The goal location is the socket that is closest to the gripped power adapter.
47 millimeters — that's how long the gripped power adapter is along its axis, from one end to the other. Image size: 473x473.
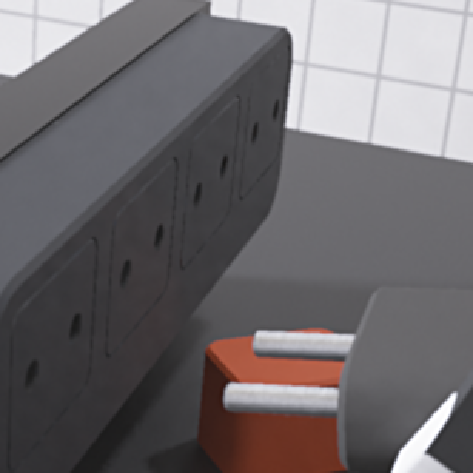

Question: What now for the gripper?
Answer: Swing the gripped power adapter's rear end 9° down in the image and 2° away from the camera, pivoting on its tip. Shift the gripped power adapter 4 mm down in the image and 1 mm away from the camera. Then slide it straight in.
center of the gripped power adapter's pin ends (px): (241, 369)
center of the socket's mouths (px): (54, 352)
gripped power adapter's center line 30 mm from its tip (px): (432, 379)
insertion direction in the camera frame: [-0.94, -0.21, 0.27]
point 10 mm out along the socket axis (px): (110, 364)
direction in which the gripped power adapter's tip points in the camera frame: [-0.95, -0.05, 0.30]
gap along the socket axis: 32 mm
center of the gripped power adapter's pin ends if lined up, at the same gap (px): (238, 393)
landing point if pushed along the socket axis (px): (56, 329)
